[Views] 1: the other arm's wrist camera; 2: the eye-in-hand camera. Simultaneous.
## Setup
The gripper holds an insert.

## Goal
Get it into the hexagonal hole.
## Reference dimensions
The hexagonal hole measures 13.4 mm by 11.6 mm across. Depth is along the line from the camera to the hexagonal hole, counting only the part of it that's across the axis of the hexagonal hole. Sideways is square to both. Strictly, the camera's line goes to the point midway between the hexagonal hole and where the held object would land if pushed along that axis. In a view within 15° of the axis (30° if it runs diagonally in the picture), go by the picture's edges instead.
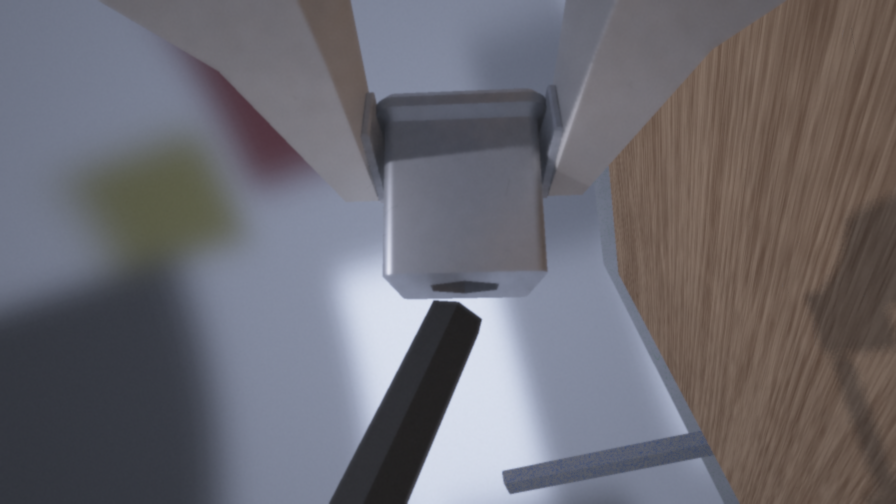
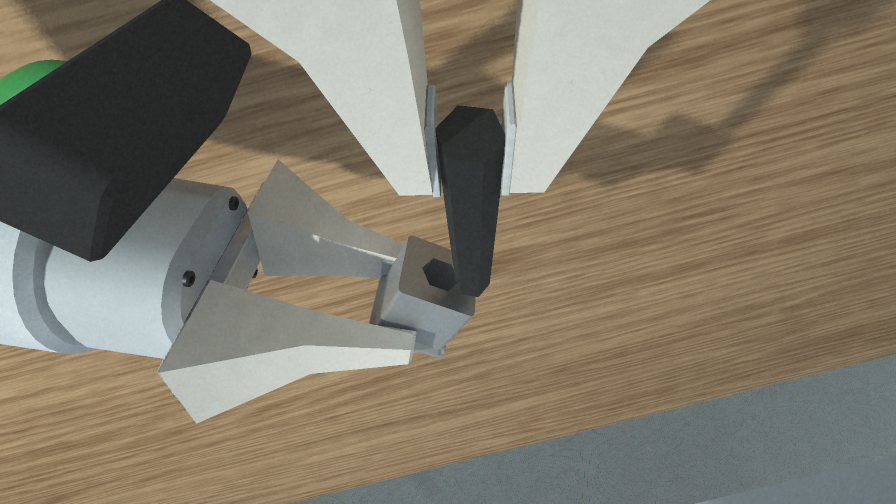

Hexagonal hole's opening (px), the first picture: (464, 287)
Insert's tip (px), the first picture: (456, 316)
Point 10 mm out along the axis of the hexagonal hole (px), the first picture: (466, 345)
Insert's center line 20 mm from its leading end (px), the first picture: (412, 411)
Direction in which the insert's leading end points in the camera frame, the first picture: [0.39, -0.73, 0.56]
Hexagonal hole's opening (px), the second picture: (440, 274)
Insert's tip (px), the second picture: (472, 281)
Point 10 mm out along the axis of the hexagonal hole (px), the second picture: (453, 256)
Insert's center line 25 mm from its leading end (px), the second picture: (471, 255)
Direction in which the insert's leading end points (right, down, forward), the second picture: [0.06, 0.33, 0.94]
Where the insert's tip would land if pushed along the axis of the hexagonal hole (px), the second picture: (466, 287)
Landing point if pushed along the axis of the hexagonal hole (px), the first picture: (456, 296)
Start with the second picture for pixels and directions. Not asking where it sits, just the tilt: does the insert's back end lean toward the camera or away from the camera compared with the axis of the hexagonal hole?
Toward
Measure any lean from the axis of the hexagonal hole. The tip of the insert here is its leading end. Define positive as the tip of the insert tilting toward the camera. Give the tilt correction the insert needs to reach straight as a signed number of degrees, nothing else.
32
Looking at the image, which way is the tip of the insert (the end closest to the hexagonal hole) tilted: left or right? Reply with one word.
right
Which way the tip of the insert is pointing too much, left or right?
It points too much to the right.
